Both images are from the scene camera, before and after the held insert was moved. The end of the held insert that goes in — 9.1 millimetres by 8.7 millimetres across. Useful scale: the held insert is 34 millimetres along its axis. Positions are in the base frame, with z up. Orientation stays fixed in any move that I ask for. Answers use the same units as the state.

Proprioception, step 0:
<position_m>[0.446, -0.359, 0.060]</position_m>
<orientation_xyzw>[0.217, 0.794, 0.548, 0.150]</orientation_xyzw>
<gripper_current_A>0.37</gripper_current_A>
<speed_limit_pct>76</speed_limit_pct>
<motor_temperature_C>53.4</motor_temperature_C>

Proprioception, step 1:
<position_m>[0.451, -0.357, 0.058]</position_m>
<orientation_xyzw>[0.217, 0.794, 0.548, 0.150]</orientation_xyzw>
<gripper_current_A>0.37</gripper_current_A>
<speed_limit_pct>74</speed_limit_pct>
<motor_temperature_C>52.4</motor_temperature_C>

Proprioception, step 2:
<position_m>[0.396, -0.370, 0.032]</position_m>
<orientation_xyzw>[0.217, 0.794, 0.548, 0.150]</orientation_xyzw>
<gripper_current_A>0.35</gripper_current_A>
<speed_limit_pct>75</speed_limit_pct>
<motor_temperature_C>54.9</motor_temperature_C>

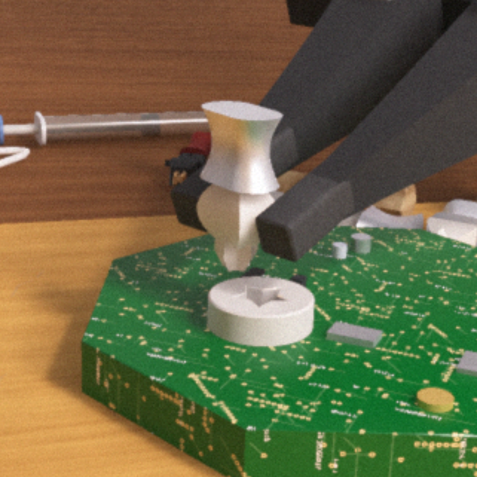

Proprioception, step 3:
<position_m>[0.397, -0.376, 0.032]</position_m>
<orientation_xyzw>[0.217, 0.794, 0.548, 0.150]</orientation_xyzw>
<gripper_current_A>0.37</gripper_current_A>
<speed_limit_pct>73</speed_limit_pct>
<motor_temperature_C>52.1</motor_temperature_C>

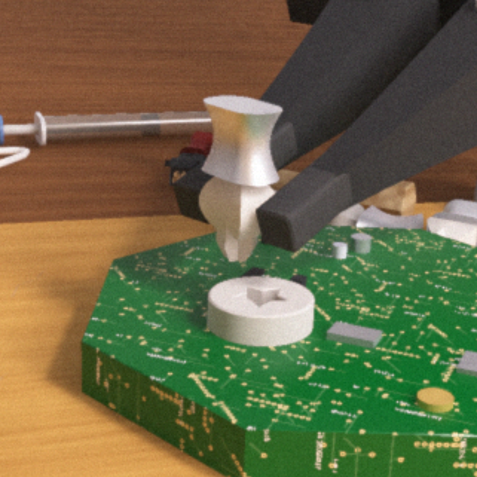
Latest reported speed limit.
73%

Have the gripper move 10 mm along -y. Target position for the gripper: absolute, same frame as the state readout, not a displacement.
[0.397, -0.386, 0.032]
